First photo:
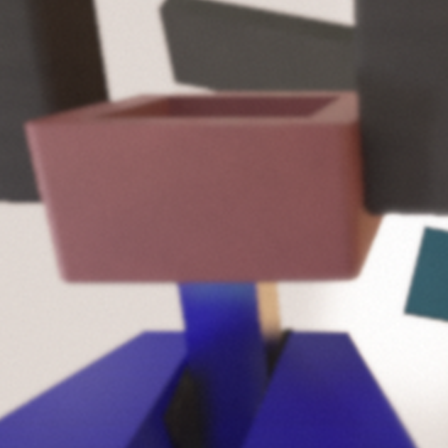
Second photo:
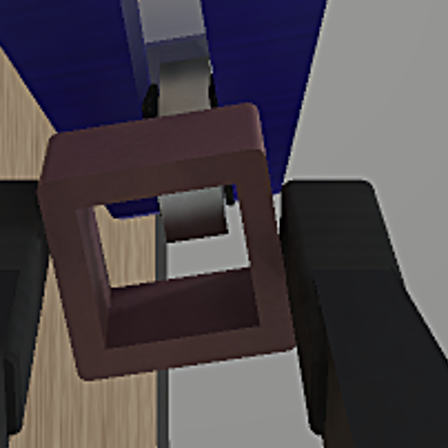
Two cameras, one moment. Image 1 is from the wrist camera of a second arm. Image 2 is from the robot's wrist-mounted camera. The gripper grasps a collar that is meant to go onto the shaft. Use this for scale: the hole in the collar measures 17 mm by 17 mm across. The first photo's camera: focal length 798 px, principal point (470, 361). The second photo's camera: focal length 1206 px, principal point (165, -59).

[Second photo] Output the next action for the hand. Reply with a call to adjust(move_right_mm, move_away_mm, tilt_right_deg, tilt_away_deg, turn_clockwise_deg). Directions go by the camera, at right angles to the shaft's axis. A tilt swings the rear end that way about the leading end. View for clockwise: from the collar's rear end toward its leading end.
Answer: adjust(2.7, 1.0, 0, 0, 0)

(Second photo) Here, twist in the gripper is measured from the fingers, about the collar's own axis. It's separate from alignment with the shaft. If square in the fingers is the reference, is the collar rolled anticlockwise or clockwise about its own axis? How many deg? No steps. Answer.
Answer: anticlockwise, 10°
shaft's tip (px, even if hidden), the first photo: (226, 262)
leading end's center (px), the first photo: (246, 243)
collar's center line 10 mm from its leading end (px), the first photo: (233, 132)
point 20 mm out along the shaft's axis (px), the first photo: (198, 35)
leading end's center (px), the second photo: (169, 212)
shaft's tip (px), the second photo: (192, 210)
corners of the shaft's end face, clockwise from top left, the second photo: (156, 187), (218, 177), (228, 234), (167, 243)
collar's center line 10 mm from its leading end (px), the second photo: (169, 257)
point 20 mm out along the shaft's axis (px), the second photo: (195, 305)
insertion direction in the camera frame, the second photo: [0.01, -0.27, 0.96]
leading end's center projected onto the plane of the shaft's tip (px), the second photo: (169, 203)
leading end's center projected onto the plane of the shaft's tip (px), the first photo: (249, 266)
